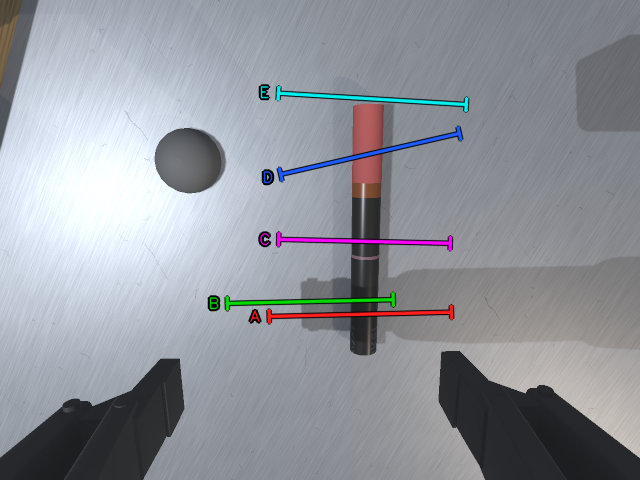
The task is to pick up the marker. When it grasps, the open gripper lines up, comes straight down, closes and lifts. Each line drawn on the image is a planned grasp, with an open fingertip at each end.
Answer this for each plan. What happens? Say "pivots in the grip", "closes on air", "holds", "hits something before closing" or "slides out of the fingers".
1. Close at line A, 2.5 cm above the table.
closes on air
